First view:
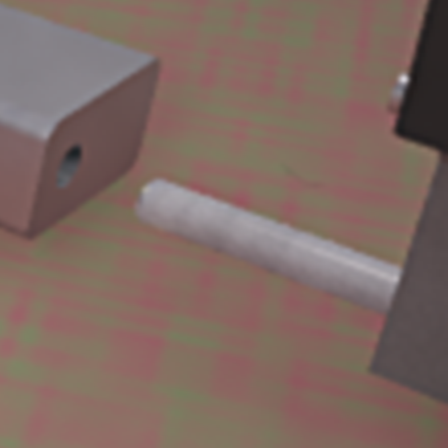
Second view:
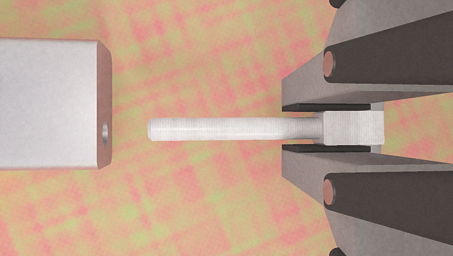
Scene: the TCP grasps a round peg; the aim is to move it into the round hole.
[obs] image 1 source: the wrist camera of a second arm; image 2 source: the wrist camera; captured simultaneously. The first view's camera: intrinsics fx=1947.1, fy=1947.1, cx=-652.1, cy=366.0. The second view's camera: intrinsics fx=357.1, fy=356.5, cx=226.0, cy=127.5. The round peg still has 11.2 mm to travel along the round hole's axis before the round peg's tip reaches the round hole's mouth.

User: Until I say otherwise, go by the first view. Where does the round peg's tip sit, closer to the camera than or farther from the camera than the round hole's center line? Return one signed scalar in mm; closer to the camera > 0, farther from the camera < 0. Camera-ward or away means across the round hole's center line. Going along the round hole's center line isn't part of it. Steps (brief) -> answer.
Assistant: The first view: leading end at (144, 198), round hole at (69, 165)
The second view: leading end at (148, 129), round hole at (105, 133)
Let g be the gap along the axis, d the offset away from the first view's camera, and s the offset downward in the first view
s ≈ 0.5 mm
In the first view it looks 11.0 mm out along the axis: 0.93 g + 0.36 d = 11.0
In the second view it looks -1.1 mm across the axis (down is positive): -0.87 d + 0.49 s = -1.1
Solving: g = 11.2 mm, d = 1.5 mm
Answer: -1.5

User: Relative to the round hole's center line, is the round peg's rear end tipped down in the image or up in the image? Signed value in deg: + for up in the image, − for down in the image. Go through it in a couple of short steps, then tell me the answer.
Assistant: Leading end at (144, 198)
30 mm back along its center line: (359, 279)
If it were straight, that would be at (357, 282)
The difference has a component of 2.9 px up in the image
At about 7.89 px/mm, that's 2.9 / 7.89 = 0.4 mm
Its rear end leans asin(0.4 / 30) = 1° that way, so its leading end points down in the image
Answer: +1
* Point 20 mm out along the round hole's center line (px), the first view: (202, 217)
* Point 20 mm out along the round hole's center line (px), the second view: (181, 133)
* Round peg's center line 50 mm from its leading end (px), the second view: (324, 128)
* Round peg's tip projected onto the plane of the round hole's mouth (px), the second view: (106, 129)
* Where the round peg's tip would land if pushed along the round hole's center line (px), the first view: (71, 170)

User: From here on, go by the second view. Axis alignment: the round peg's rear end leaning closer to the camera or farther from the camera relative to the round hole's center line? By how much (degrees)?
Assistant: Closer, 1°

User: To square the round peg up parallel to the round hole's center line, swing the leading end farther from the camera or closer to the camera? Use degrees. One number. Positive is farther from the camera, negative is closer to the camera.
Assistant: -1

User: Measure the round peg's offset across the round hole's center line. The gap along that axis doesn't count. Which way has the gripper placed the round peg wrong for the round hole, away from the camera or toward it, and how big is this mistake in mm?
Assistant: Away from the camera, 1.2 mm.

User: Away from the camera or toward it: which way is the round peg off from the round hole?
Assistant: away

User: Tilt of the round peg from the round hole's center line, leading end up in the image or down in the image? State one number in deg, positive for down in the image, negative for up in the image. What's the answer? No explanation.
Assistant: 0
